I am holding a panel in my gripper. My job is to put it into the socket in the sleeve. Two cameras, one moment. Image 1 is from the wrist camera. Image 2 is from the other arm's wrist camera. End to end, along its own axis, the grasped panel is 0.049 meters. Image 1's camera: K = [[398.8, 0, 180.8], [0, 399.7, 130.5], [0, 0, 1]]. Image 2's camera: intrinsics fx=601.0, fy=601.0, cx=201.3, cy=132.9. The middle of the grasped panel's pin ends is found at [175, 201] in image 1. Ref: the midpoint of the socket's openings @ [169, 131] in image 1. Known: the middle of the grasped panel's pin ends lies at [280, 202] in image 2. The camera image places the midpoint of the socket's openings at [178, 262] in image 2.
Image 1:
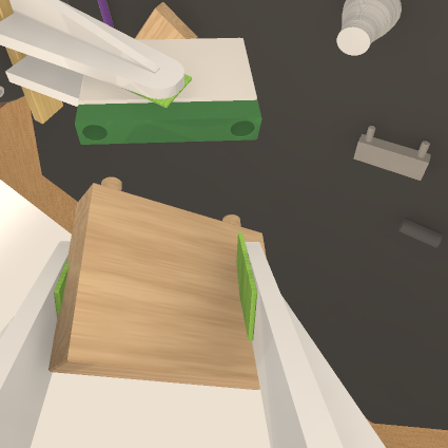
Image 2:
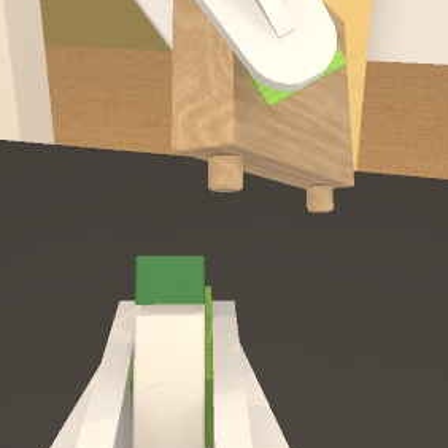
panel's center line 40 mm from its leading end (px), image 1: [177, 336]
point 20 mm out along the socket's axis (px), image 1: [170, 187]
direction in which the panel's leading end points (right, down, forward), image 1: [-0.02, -0.76, 0.66]
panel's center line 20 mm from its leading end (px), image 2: [276, 107]
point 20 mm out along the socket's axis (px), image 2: [178, 162]
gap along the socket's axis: 11.9 mm
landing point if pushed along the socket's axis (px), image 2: [282, 262]
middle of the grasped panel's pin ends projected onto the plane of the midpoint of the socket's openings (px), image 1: [174, 170]

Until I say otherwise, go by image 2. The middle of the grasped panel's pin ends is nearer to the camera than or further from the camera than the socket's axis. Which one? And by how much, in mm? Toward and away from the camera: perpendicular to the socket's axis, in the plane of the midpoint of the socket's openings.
further, 2.3 mm

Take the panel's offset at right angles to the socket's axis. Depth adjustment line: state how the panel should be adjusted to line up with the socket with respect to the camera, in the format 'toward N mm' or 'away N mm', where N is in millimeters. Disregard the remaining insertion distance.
toward 2.3 mm

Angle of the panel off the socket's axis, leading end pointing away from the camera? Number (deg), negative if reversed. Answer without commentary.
+1

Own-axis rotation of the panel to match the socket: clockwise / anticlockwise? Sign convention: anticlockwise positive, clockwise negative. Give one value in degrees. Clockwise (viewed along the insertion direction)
+32

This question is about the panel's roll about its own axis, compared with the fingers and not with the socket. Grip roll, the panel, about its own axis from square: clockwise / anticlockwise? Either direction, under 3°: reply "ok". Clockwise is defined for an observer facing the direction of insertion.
clockwise
